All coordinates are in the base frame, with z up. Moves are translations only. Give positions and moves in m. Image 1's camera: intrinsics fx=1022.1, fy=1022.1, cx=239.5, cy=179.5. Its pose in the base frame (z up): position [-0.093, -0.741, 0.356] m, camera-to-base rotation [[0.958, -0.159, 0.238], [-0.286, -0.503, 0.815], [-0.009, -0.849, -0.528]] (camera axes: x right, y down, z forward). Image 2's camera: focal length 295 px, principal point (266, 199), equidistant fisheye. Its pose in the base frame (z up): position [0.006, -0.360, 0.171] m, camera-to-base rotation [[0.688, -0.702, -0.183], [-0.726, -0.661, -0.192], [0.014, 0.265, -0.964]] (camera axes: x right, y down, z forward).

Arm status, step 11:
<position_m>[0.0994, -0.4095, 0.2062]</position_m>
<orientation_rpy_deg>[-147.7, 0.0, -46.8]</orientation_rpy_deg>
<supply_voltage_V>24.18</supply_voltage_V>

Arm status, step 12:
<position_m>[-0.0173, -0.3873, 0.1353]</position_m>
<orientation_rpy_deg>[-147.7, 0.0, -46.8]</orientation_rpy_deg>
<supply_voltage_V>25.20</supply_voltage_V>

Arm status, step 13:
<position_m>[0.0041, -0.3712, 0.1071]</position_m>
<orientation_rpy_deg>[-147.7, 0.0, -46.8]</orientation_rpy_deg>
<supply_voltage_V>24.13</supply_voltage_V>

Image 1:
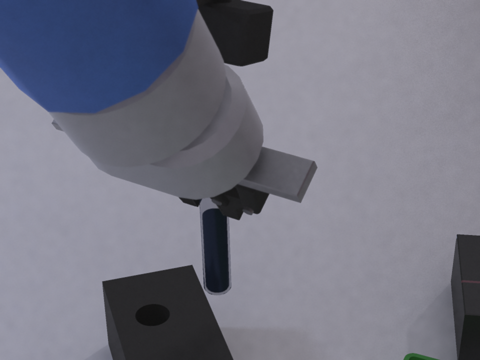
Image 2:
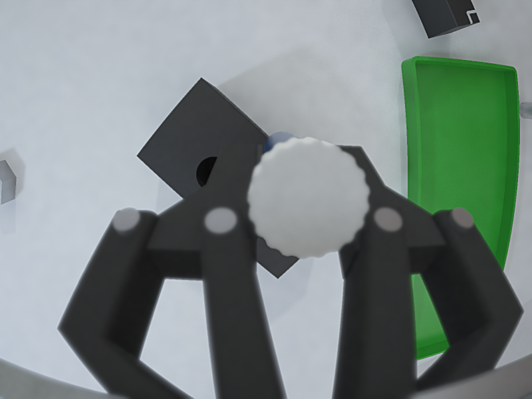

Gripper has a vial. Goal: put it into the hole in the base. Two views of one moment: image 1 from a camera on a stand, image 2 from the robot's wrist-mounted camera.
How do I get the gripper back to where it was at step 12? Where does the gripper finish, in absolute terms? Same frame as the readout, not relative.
[-0.0173, -0.3873, 0.1353]
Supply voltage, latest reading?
24.13 V
